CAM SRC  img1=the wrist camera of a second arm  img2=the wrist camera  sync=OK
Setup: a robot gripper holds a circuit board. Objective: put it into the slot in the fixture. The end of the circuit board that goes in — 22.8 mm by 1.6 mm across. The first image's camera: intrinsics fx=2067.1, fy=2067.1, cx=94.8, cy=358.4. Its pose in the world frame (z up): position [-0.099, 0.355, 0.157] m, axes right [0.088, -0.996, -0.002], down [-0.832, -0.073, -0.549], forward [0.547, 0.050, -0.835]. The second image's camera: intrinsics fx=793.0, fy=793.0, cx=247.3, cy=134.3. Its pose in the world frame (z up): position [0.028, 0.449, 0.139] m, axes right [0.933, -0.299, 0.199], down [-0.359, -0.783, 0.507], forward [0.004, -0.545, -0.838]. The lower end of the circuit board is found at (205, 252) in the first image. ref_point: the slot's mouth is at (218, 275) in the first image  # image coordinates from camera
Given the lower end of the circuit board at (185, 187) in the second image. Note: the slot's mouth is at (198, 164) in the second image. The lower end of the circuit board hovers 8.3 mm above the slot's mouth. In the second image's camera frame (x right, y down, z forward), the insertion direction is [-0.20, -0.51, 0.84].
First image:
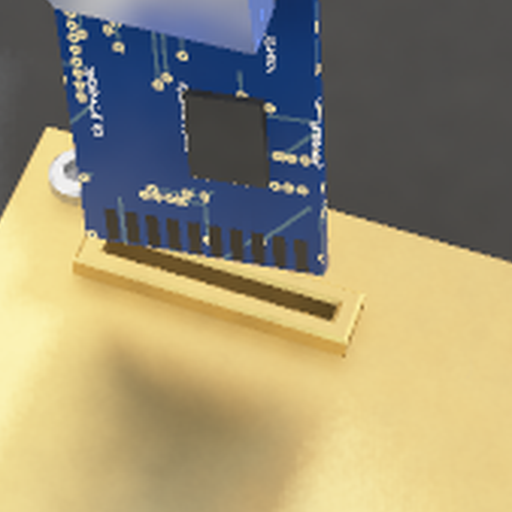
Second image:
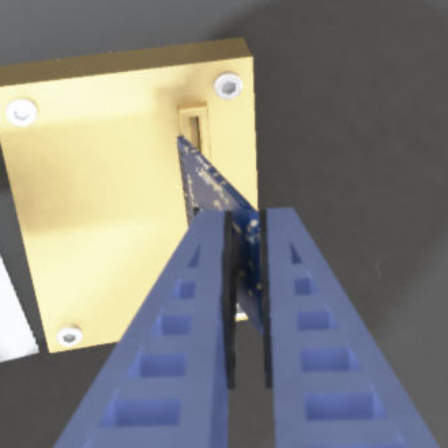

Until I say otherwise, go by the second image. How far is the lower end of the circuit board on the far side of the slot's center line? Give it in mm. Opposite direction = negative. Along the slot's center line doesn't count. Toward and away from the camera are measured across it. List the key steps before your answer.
The second image: tip at (185, 187), slot at (198, 164)
The first image: tip at (205, 252), slot at (218, 275)
Let g be the gap along the axis, d the offset away from the second image's camera, and s the offset to the right in the second image
s ≈ -3.6 mm
In the second image it looks 3.8 mm out along the axis: 0.56 g + 0.83 d + 0.02 s = 3.8
In the first image it looks -1.3 mm across the axis (right is positive): 0.99 d + 0.13 s = -1.3
Solving: g = 8.2 mm, d = -0.8 mm
Answer: -0.8
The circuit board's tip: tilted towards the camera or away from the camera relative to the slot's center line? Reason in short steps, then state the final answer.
Tip at (185, 187)
30 mm back along its center line: (239, 251)
If it were straight, that would be at (209, 284)
The difference has a component of 20.6 px towards the camera
At about 4.39 px/mm, that's 20.6 / 4.39 = 4.7 mm
Its back end leans asin(4.7 / 30) = 9° that way, so its tip points away from the camera
Answer: away
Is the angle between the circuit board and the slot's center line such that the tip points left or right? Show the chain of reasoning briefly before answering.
Tip at (185, 187)
30 mm back along its center line: (239, 251)
If it were straight, that would be at (209, 284)
The difference has a component of 37.3 px right
At about 5.81 px/mm, that's 37.3 / 5.81 = 6.4 mm
Its back end leans asin(6.4 / 30) = 12° that way, so its tip points left
Answer: left
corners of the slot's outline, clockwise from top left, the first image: (108, 233), (337, 302), (331, 318), (101, 248)
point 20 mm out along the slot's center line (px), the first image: (229, 141)
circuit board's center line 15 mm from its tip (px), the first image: (193, 118)
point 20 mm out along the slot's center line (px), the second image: (213, 220)
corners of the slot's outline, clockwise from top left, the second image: (189, 118), (199, 117), (205, 207), (197, 208)
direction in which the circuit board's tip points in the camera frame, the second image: [-0.37, -0.31, 0.88]
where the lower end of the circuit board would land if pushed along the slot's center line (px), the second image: (180, 165)
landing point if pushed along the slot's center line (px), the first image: (201, 304)
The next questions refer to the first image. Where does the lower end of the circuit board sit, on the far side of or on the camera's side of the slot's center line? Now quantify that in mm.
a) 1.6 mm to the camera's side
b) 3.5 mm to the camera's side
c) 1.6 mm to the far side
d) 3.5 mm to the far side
b
